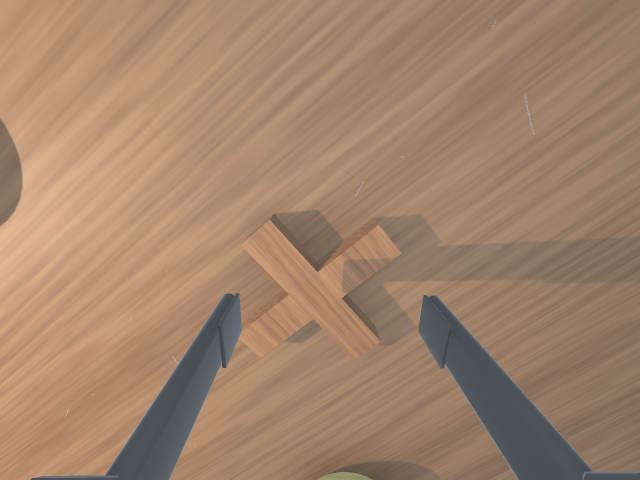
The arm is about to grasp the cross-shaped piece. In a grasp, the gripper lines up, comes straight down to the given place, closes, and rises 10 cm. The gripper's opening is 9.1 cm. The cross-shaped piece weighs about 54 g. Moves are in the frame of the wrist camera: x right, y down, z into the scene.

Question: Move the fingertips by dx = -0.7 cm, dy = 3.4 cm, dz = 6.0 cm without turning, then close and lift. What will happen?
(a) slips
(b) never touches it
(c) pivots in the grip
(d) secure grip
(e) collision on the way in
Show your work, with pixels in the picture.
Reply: Open fingertips: (254, 336) and (379, 337)
Their height above the table: 0.7 cm
Way in: a finger hits the cross-shaped piece at (251, 349).
Answer: e
